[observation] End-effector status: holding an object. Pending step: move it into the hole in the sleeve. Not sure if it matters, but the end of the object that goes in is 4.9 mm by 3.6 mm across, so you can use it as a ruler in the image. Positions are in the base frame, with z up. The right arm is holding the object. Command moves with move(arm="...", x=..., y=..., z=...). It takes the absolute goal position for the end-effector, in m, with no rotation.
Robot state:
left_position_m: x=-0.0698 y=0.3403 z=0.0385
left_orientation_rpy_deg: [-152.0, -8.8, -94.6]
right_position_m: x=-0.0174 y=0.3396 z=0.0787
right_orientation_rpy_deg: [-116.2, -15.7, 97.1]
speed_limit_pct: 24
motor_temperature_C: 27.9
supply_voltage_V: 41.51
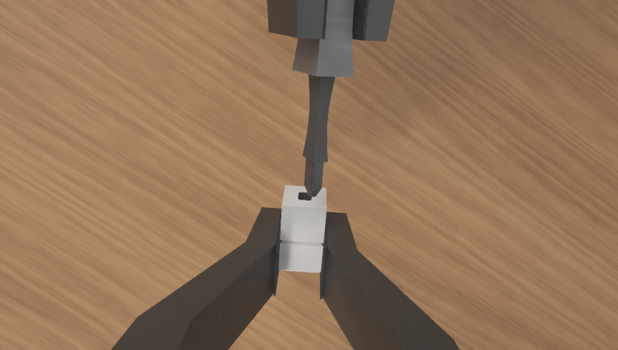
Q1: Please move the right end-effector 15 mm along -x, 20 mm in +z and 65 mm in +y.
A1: move(arm="right", x=-0.0324, y=0.4046, z=0.0987)
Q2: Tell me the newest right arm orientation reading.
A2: [-116.2, -15.7, 97.1]
